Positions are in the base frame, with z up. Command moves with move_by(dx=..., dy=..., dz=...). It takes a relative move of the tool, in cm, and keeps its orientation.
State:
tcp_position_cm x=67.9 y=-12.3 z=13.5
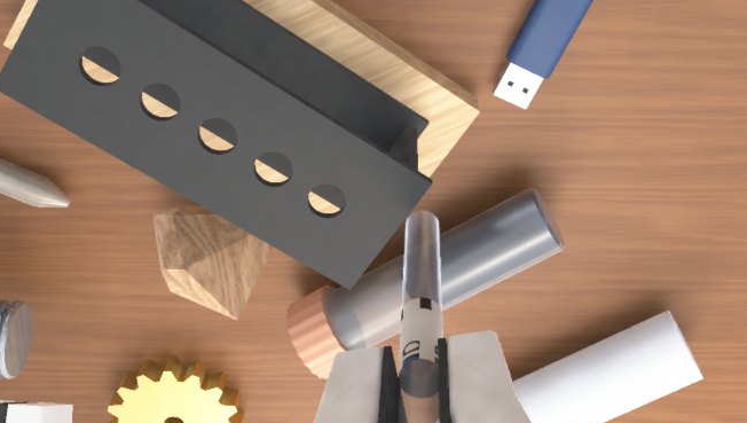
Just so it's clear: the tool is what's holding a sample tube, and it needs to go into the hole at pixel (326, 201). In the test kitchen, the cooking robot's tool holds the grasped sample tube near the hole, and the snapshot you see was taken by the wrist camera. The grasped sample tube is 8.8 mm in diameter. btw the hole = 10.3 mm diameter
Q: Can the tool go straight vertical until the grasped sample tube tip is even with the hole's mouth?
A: move_by(dx=0.0, dy=0.0, dz=-0.7)
